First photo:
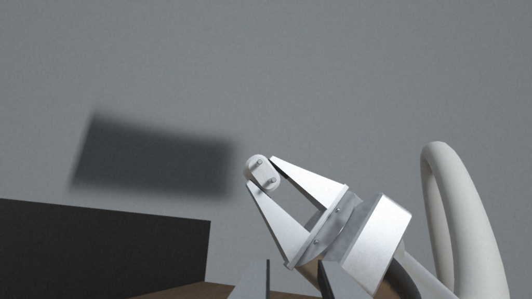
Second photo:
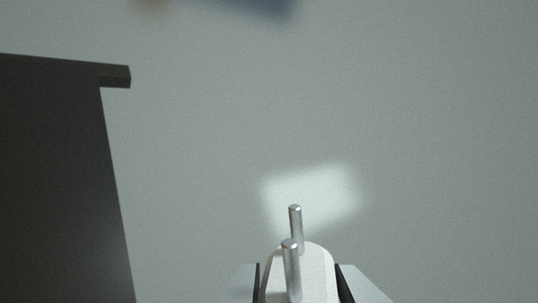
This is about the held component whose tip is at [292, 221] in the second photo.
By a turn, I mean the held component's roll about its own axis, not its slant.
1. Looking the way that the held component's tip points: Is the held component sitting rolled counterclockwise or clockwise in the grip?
counterclockwise

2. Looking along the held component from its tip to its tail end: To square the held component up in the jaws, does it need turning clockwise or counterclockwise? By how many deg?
counterclockwise, 9°
